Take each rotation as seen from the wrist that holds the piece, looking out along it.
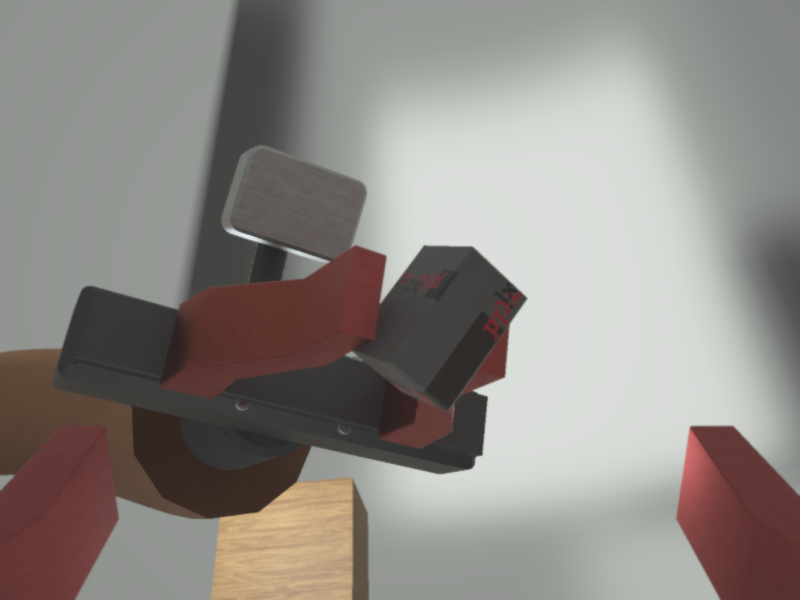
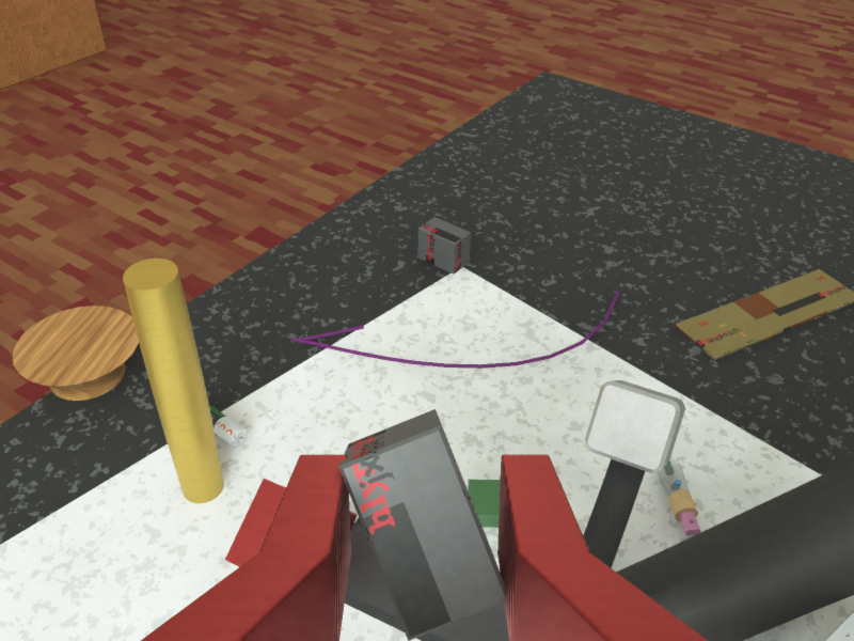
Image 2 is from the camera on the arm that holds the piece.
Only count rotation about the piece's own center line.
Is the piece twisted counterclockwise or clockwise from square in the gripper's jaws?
Counterclockwise

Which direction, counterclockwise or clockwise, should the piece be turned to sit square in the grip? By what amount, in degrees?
Clockwise, 22°

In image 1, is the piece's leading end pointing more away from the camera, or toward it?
Toward
